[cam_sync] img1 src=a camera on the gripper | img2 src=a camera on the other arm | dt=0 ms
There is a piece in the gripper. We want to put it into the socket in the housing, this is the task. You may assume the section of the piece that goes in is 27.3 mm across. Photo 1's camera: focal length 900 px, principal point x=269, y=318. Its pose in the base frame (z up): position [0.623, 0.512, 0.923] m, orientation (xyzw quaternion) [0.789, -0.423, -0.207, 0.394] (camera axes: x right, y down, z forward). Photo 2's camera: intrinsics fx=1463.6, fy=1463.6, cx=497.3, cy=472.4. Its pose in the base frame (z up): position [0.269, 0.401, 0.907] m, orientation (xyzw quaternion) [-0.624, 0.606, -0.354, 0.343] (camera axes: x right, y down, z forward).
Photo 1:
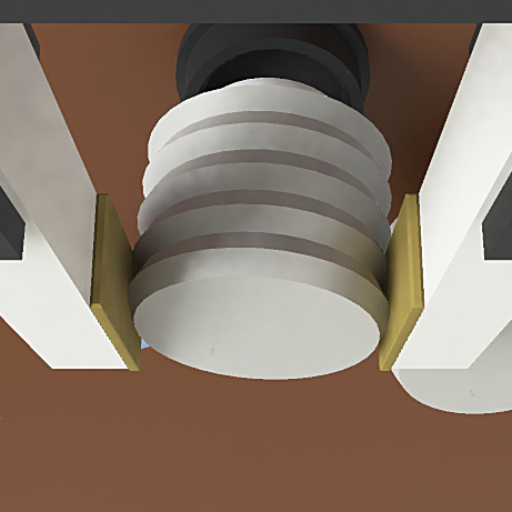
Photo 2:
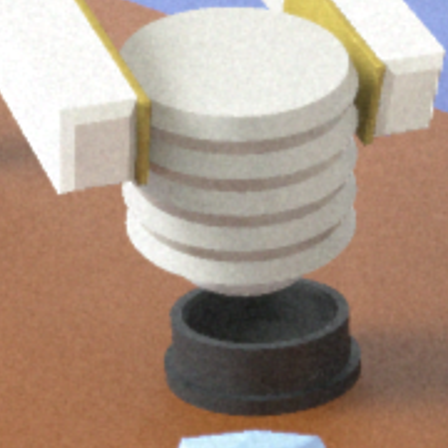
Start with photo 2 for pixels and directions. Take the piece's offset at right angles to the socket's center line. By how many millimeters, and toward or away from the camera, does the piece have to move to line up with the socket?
4.7 mm toward the camera.
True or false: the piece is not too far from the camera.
False
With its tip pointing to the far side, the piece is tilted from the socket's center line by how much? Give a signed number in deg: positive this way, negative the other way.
12
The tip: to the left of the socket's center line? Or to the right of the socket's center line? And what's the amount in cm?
Left, 0.23 cm
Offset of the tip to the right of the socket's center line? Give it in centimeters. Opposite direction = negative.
-0.23
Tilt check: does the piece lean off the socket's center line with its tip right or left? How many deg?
Left, 1 deg
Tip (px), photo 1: x=272, y=125
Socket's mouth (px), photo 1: x=273, y=114
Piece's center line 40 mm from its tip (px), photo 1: x=256, y=326
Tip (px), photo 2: x=244, y=255
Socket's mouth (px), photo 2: x=260, y=309
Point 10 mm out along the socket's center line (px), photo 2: x=257, y=262
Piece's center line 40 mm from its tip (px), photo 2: x=235, y=65
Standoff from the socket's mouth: 0.95 cm
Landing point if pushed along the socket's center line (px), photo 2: x=247, y=300
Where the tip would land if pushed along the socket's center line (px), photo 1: x=272, y=92
